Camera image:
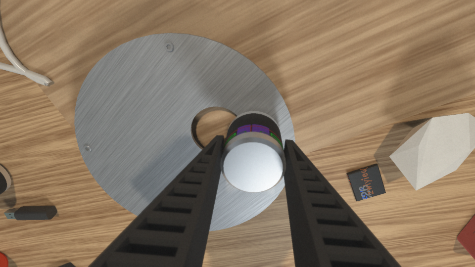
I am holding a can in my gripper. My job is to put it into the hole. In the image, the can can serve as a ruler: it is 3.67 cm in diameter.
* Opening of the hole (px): (217, 132)
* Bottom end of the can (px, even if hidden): (253, 134)
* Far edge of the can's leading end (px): (249, 154)
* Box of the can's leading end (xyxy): [230, 112, 277, 154]
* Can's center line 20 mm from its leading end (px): (253, 148)
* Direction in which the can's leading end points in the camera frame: [0.07, -0.44, 0.89]
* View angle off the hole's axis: 26°
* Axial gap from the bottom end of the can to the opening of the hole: 1 mm
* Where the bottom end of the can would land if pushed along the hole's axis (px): (253, 133)
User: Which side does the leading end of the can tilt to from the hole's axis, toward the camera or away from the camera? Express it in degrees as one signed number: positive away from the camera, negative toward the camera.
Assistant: 0
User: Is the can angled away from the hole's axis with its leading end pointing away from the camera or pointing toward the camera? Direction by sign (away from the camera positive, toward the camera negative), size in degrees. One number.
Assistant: 0
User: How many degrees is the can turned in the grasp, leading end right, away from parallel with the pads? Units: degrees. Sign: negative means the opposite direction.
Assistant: 0
